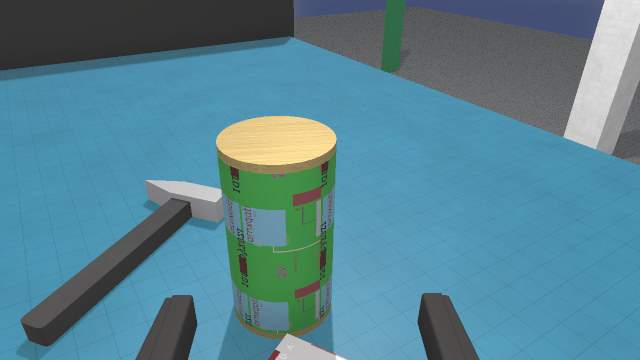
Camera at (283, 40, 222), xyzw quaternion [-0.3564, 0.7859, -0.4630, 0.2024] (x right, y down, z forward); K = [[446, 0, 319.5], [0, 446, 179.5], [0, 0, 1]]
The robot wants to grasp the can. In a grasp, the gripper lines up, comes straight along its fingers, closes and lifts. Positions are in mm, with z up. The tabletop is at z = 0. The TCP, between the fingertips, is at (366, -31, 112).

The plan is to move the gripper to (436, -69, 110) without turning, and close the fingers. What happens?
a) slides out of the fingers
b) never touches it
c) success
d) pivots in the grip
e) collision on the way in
b
